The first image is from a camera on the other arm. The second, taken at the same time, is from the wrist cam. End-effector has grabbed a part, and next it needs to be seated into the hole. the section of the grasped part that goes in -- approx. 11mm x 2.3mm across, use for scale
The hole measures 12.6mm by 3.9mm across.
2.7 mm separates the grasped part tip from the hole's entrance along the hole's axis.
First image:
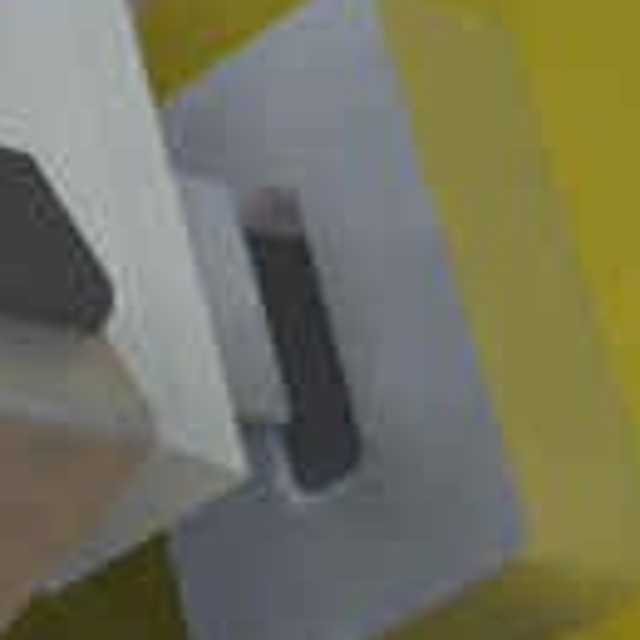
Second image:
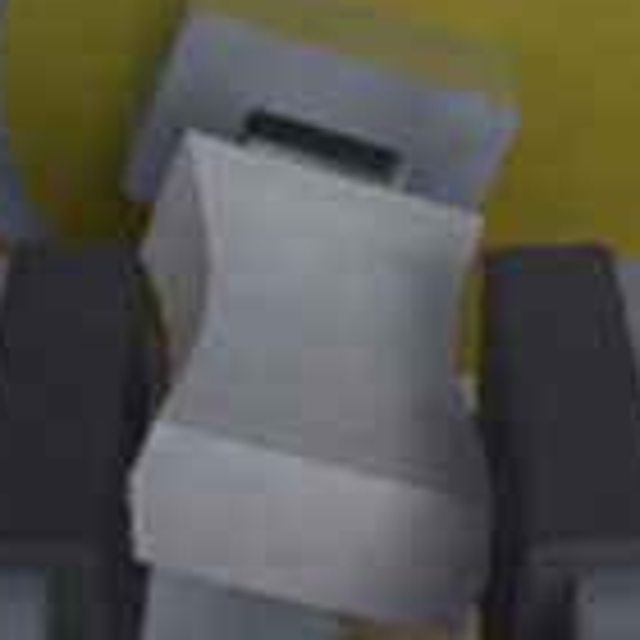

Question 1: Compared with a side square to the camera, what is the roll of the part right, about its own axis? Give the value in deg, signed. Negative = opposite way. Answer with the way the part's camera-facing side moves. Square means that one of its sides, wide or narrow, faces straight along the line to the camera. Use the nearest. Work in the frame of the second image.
20
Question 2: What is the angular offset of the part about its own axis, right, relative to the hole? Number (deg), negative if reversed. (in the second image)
0
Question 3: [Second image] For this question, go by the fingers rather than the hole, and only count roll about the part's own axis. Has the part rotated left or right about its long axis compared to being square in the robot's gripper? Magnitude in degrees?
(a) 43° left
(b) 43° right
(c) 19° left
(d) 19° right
d
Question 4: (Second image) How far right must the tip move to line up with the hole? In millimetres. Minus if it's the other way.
0.6
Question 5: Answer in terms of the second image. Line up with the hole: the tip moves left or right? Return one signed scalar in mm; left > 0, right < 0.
-0.6
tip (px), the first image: (242, 315)
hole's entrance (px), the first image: (287, 342)
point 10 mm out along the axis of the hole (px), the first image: (114, 303)
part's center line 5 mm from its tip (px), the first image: (155, 295)
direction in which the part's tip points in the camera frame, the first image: [0.73, 0.19, 0.66]
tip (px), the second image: (312, 168)
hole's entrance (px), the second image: (319, 154)
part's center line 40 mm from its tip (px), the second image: (312, 532)
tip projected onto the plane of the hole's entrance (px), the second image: (312, 150)
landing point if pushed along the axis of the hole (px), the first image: (287, 325)
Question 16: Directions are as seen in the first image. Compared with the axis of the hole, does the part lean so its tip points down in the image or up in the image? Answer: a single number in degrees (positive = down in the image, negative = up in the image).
0
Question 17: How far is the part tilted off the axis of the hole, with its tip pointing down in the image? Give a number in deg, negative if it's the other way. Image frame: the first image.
0
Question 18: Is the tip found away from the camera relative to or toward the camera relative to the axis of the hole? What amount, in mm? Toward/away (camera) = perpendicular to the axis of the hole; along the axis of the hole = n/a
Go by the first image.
away, 0.2 mm
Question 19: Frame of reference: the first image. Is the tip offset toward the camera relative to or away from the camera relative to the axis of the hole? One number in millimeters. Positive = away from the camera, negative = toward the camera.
0.2
